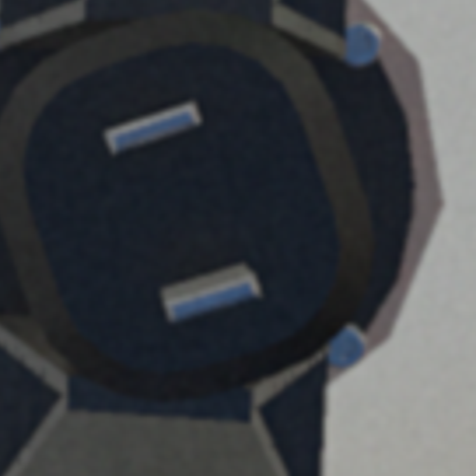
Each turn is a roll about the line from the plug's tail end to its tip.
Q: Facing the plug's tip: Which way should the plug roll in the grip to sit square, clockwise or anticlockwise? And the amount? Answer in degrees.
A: clockwise, 21°
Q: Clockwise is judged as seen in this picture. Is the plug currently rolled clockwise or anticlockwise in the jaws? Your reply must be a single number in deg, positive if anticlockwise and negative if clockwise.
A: 21
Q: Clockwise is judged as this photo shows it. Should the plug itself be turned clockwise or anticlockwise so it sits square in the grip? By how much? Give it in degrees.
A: clockwise, 21°
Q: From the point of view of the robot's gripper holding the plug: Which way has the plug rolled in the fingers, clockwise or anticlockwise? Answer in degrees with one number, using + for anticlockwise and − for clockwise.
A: -21
